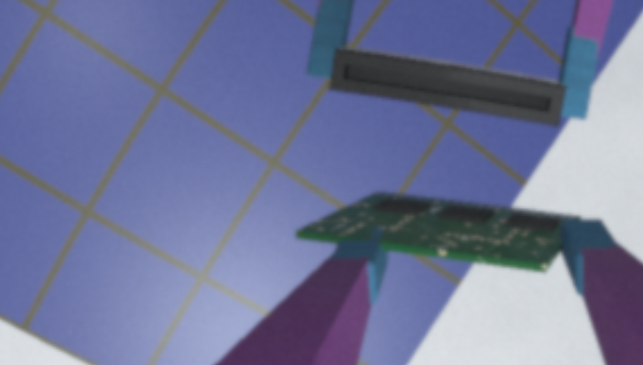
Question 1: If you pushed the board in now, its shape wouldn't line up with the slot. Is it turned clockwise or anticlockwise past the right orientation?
It's turned anticlockwise past it.

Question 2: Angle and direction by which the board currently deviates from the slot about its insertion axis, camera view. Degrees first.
6° counterclockwise

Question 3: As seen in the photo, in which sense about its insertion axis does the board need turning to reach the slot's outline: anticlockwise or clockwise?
clockwise

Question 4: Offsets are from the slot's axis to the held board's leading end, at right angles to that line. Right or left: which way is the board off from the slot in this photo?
It's off to the right.

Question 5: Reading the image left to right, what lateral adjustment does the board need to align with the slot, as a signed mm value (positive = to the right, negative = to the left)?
-6.3 mm

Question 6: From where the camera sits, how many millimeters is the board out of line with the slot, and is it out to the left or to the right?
6.3 mm, to the right

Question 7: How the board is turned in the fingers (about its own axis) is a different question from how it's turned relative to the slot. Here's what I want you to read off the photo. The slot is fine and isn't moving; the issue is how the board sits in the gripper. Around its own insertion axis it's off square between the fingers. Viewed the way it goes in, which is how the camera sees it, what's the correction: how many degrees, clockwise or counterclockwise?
6 degrees counterclockwise

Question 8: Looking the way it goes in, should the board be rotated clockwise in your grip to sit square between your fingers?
No

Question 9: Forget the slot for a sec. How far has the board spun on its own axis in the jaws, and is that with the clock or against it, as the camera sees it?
6 degrees with the clock

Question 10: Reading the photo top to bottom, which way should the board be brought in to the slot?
Toward the top

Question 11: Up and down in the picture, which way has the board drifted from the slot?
Down

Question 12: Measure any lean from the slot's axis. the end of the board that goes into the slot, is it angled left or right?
right

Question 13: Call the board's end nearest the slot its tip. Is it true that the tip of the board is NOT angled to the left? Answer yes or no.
yes

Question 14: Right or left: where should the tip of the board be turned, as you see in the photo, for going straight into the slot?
left
